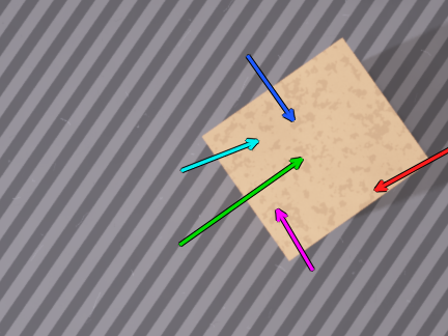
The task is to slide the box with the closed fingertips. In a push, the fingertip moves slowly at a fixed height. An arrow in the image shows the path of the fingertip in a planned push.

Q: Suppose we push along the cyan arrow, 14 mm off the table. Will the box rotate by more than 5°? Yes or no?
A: Yes

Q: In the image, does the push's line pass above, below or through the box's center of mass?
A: Above it

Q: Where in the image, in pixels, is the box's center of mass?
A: (316, 152)

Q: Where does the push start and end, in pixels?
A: From (182, 170) to (256, 141)
